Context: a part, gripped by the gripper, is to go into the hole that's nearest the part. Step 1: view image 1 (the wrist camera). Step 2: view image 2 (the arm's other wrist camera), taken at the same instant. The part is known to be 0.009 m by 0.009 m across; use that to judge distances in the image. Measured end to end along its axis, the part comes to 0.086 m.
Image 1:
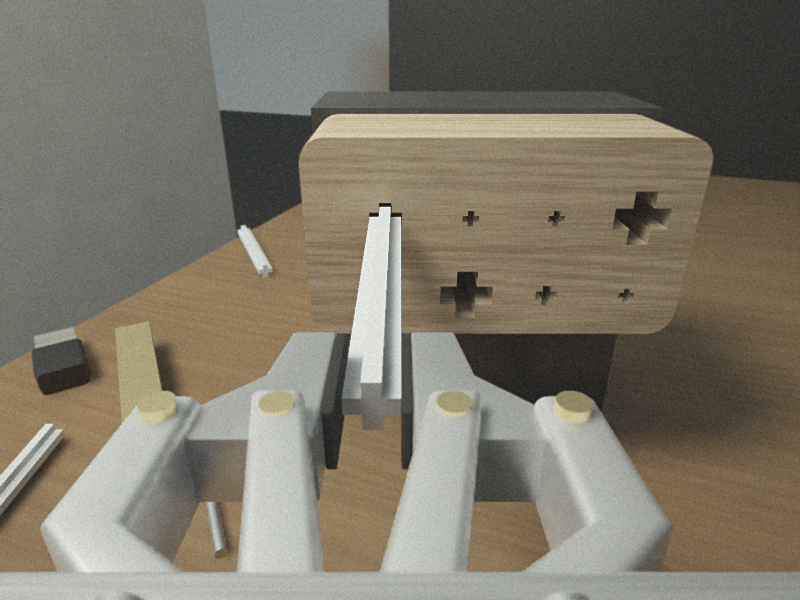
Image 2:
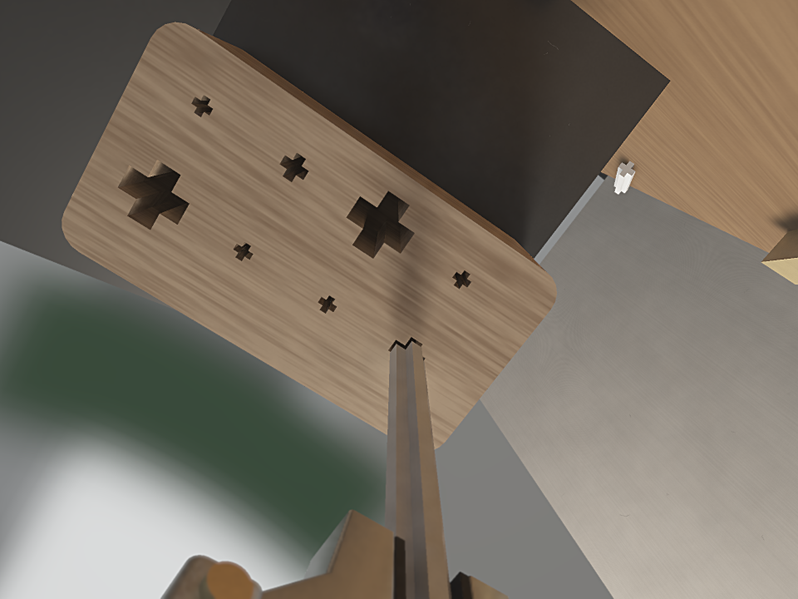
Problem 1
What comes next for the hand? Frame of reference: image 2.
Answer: It's lined up and straight, so slide it straight in.
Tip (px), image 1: [385, 221]
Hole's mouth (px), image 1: [385, 218]
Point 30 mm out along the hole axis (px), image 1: [382, 257]
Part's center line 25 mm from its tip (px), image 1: [382, 254]
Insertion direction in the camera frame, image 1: [0.00, -0.45, 0.89]
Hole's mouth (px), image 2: [406, 354]
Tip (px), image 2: [407, 357]
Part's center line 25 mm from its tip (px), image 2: [409, 401]
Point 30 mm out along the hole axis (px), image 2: [408, 408]
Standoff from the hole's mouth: 2.3 mm
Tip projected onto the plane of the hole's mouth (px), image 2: [407, 353]
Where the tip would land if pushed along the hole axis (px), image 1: [385, 219]
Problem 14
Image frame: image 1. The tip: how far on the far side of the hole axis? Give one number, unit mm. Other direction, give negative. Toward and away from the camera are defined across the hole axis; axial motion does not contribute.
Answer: 0.1
